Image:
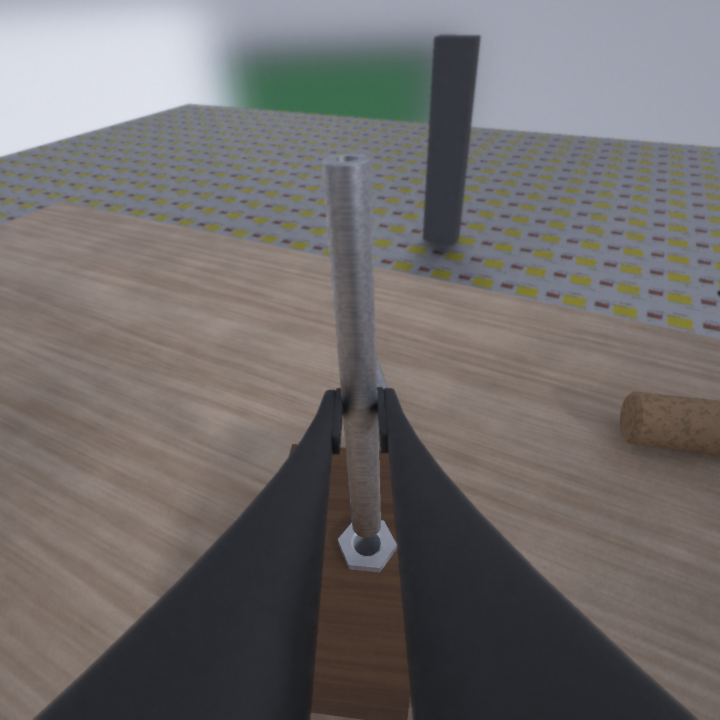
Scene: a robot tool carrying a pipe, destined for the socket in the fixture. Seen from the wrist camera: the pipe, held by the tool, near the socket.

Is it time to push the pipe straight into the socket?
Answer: No. Tilt the pipe's top 4° towards the camera, pivoting on its tip. Move the pipe 0.004 m away from the camera. Then push it straight in.
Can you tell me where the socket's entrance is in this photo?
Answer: (367, 541)
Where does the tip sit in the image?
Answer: (366, 525)
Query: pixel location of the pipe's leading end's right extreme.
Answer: (381, 524)
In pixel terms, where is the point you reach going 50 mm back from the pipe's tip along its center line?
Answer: (360, 414)
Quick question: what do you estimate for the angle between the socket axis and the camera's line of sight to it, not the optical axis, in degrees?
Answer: 31°
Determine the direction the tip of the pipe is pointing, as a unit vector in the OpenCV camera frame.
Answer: [0.04, 0.82, 0.57]
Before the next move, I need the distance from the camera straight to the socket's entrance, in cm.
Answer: 19.0 cm
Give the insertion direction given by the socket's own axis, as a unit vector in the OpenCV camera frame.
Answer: [0.03, 0.78, 0.62]
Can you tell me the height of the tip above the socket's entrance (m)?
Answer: 0.017 m
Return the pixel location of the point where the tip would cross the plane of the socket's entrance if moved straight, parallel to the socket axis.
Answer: (367, 552)
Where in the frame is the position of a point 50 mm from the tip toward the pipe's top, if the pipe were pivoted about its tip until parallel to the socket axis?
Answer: (363, 422)
